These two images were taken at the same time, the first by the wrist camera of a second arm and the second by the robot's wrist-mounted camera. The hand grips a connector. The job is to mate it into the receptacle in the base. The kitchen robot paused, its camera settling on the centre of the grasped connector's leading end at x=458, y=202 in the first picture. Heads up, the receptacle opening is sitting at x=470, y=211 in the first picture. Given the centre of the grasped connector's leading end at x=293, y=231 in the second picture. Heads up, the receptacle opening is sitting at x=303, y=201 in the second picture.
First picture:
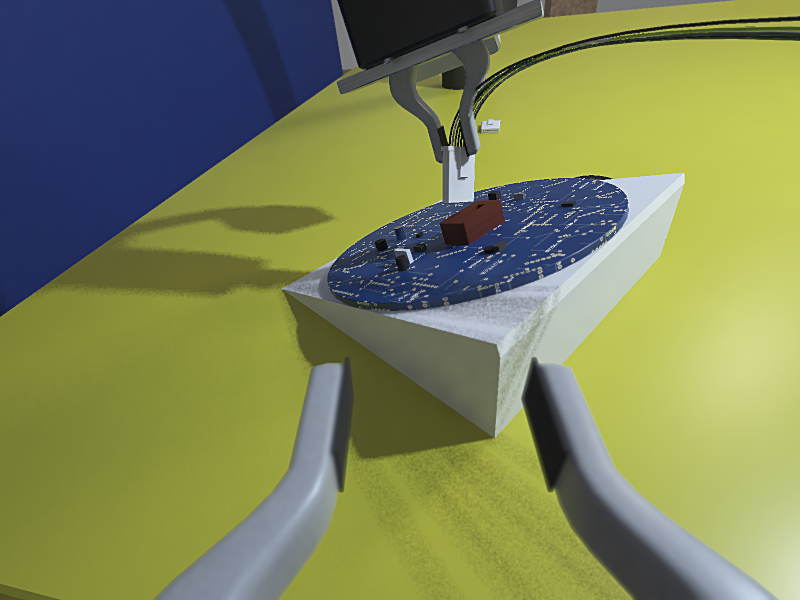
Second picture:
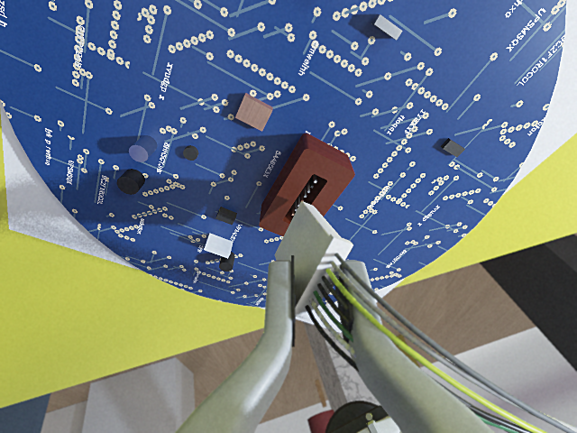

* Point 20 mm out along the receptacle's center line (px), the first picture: x=460, y=173
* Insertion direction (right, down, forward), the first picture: [0.31, 0.86, 0.40]
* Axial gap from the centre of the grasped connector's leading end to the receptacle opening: 7.3 mm

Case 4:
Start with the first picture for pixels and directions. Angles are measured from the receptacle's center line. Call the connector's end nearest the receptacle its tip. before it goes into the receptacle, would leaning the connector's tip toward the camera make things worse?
yes

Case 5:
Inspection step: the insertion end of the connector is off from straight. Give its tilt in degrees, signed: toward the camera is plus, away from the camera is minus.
11°
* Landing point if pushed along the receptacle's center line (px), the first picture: x=461, y=216

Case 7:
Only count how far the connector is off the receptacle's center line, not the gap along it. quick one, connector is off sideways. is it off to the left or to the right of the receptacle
to the left

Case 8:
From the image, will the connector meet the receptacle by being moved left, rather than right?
No

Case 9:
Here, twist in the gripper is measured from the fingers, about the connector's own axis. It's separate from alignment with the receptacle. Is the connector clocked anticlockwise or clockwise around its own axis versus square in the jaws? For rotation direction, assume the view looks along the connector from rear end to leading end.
Clockwise
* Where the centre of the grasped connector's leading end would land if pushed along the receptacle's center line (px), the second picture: x=293, y=216
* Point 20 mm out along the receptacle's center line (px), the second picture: x=307, y=246
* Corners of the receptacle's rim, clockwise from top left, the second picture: x=313, y=173, x=328, y=180, x=295, y=226, x=281, y=220
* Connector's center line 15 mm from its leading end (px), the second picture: x=307, y=255
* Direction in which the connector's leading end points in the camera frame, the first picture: [0.02, 0.96, 0.26]

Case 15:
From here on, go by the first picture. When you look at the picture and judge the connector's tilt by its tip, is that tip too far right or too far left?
The tip is too far left.

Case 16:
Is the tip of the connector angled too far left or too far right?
Too far left
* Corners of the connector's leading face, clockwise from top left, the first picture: x=441, y=203, x=467, y=201, x=474, y=201, x=448, y=203

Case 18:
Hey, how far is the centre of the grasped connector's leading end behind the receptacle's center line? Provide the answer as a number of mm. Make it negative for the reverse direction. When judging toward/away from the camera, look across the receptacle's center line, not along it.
-4.6

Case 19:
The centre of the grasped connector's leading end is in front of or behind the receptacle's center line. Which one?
In front
